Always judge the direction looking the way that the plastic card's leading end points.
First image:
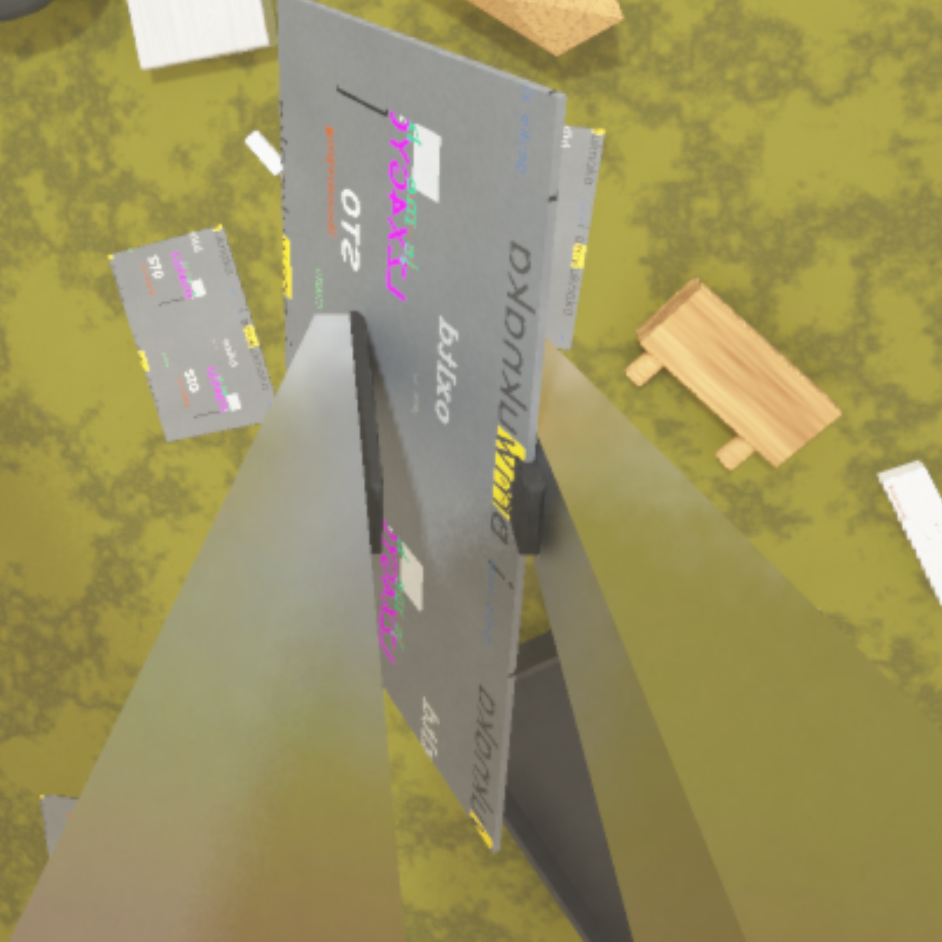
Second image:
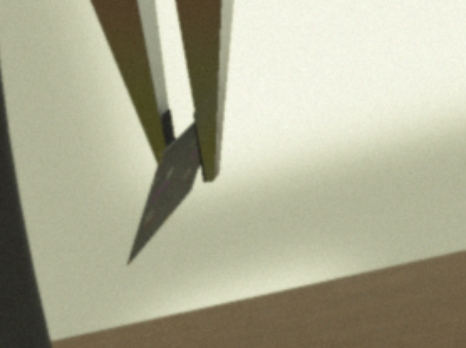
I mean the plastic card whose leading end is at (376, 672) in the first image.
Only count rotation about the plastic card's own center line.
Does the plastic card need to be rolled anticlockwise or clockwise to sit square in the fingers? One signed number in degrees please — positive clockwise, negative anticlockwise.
25
